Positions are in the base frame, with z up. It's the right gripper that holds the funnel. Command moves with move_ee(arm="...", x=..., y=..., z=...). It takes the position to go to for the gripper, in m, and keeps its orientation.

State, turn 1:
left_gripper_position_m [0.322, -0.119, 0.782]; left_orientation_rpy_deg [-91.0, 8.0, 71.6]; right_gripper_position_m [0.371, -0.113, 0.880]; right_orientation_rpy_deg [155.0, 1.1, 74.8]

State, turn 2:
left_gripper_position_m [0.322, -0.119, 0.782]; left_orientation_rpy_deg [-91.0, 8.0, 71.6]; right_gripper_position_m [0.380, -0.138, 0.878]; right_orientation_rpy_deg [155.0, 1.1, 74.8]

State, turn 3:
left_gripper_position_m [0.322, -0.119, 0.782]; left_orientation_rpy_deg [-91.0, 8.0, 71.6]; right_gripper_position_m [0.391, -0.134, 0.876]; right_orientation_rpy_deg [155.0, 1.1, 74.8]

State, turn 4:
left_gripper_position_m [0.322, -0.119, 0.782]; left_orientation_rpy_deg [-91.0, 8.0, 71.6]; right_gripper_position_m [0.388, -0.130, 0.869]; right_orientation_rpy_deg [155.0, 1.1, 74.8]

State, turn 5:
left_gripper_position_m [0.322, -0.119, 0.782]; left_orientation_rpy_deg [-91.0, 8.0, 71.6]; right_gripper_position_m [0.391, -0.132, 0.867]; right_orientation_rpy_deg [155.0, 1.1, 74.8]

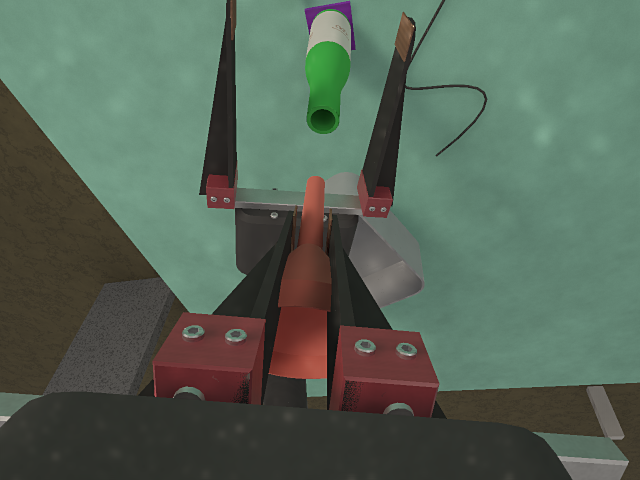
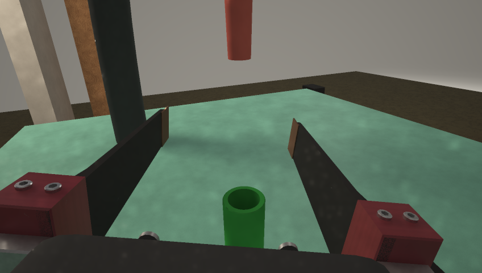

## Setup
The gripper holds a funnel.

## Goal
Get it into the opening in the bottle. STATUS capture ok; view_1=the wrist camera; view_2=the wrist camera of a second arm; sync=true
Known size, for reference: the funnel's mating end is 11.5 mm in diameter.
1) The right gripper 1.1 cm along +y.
move_ee(arm="right", x=0.391, y=-0.121, z=0.867)
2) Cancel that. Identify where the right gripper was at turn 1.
[0.371, -0.113, 0.880]
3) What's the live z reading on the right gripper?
0.867 m
